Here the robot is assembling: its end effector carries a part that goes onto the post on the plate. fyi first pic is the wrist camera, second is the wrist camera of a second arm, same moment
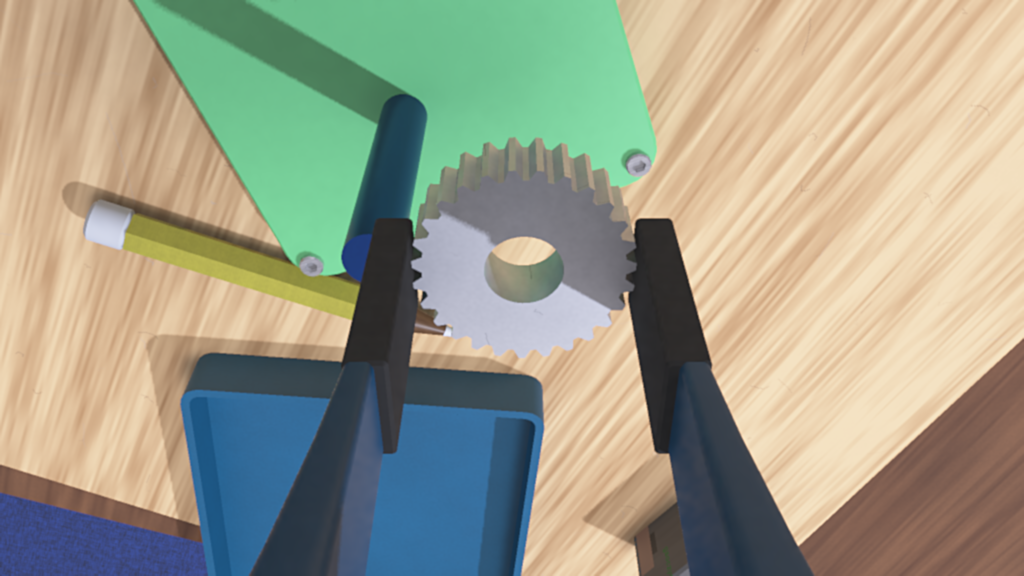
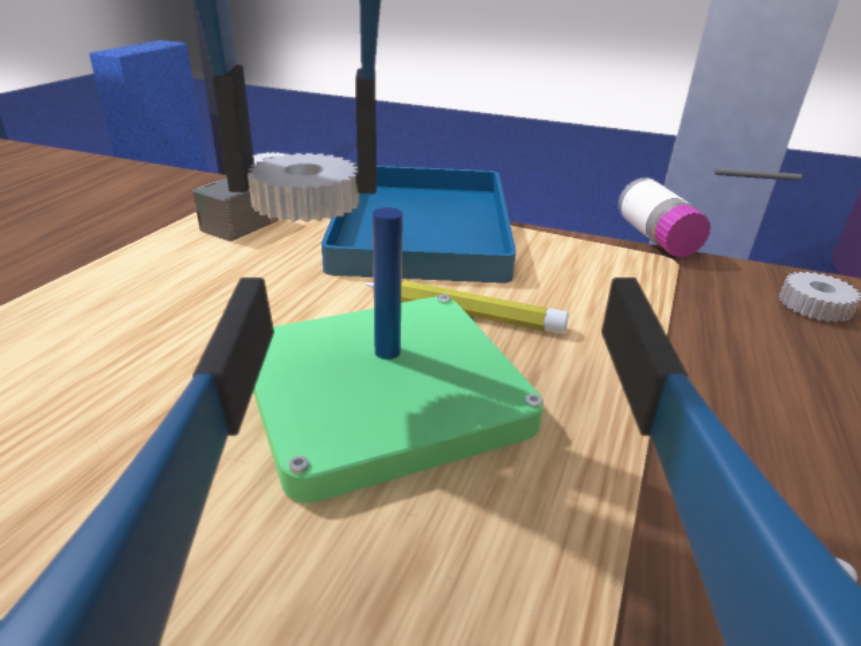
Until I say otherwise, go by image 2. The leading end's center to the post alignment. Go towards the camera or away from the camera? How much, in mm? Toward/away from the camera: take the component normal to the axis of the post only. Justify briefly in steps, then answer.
Image 2: leading end at (306, 201), post at (387, 213)
Image 1: leading end at (523, 233), post at (371, 259)
Let g be the gap along the axis, d the offset away from image 2's camera, and s the offset to the right in image 2
s ≈ -26.9 mm
In image 2 it looks 3.4 mm out along the axis: 0.93 g + 0.38 d + 0.03 s = 3.4
In image 1 it looks -9.5 mm out along the axis: 0.57 g + 0.78 d + 0.27 s = -9.5
Solving: g = 8.1 mm, d = -8.8 mm
Answer: 8.8 mm away
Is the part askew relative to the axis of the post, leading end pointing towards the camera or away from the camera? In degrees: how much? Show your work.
Leading end at (306, 201)
10 mm back along its center line: (304, 171)
If it were straight, that would be at (304, 171)
The difference has a component of 0.0 px towards the camera
At about 1.04 px/mm, that's 0.0 / 1.04 = 0.0 mm
Its rear end leans asin(0.0 / 10) = 0° that way
Answer: 0 deg
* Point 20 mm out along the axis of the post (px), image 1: (355, 331)
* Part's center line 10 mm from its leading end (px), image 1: (523, 269)
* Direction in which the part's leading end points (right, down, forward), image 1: [0.00, -0.58, 0.81]
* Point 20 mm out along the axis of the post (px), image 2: (387, 156)
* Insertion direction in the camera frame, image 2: [-0.04, 0.84, 0.53]
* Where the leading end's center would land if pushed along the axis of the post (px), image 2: (308, 224)
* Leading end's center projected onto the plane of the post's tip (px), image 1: (522, 208)
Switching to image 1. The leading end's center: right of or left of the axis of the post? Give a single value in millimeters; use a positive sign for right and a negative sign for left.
+24.7
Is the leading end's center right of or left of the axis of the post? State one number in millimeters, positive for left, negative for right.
-24.7
